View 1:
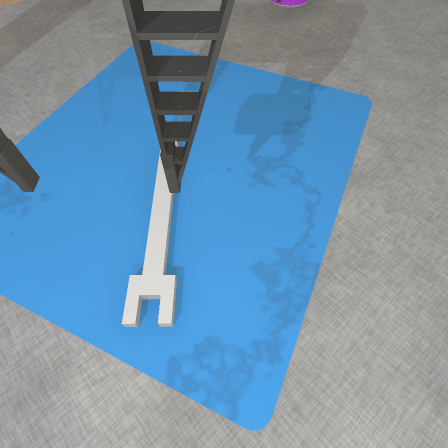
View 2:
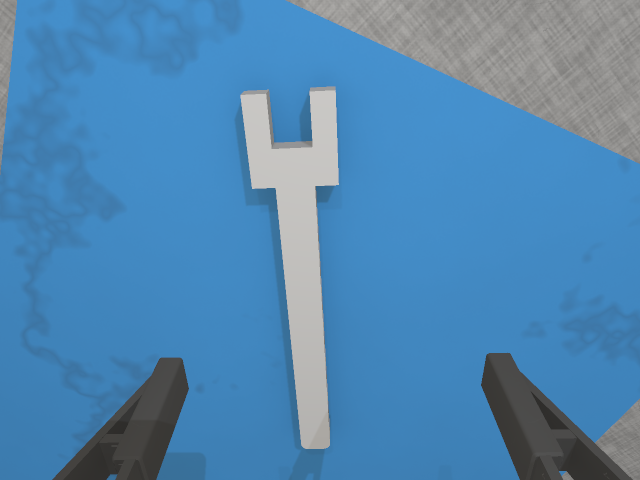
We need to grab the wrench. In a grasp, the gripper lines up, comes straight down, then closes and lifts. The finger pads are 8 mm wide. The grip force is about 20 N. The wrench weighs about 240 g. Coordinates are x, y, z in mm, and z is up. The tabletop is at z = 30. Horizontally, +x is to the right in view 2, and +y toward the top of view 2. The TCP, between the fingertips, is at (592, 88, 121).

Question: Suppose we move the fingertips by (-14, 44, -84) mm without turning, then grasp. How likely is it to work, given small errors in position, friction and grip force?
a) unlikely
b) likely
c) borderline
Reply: c

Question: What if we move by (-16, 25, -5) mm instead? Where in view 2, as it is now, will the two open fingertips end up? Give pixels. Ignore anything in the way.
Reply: (111, 280) and (425, 274)

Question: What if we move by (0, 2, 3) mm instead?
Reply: (181, 375) and (488, 371)

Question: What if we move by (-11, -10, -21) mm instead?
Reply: (172, 348) and (417, 344)
